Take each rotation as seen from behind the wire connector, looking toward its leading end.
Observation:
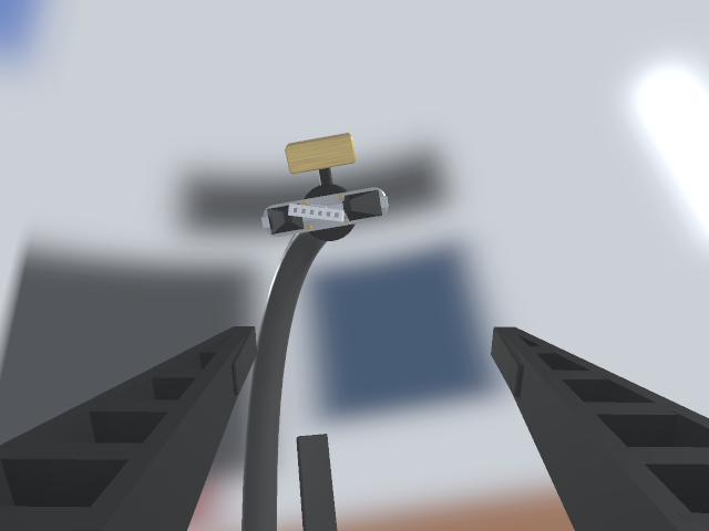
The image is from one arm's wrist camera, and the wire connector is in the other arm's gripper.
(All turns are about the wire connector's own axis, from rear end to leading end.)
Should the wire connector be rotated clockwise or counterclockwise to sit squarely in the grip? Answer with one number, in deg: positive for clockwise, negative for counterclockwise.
+17
